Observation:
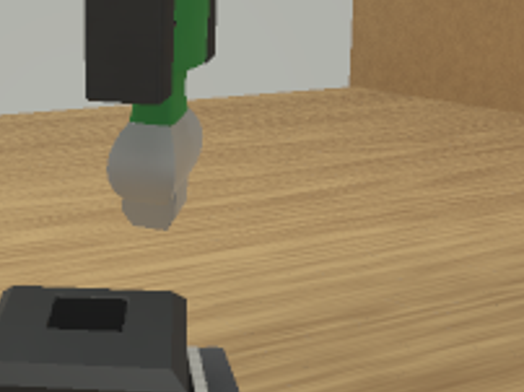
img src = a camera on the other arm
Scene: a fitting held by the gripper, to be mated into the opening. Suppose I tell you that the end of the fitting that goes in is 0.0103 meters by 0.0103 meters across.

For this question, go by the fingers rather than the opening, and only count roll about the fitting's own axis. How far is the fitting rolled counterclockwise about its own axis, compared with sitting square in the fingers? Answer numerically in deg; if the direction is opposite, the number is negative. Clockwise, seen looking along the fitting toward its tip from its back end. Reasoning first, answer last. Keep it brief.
Across its tip, its midline runs from [137, 220] to [171, 224]
Square in the fingers, that would run from [137, 220] to [171, 224]
So it's rolled about 0°
Answer: 0
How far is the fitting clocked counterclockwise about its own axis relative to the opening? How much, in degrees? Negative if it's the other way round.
-12
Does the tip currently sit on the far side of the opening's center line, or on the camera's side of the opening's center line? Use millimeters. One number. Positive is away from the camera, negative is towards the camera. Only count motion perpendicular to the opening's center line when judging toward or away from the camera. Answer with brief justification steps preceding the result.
Tip at [154, 222], opening at [88, 312]
Gap along the axis ≈ 0.3 mm
Pushed straight in, it lands at [154, 223]
Its miss has a component of 88.5 px away from the camera
Scale that way ≈ 2.22 px/mm
Offset = 88.5 / 2.22 = 39.9 mm
Answer: 39.9
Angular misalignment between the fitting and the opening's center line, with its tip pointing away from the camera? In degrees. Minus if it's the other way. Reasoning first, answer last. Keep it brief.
If it were straight, the fitting would be seen about 70° from end-on
It's seen about 69° from end-on
Its back end leans 70 - 69 = 1° towards the camera, so its tip points away from the camera
Answer: 1
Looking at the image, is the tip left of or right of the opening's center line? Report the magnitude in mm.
right, 11.3 mm
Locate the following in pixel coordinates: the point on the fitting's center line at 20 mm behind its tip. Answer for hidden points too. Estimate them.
[158, 123]
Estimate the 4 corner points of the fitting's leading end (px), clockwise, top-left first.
[141, 214], [175, 218], [167, 230], [132, 225]
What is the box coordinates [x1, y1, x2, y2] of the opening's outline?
[46, 295, 127, 331]
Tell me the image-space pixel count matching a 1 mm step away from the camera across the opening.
2.9
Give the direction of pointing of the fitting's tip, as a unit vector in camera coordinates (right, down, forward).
[-0.03, 0.96, 0.29]
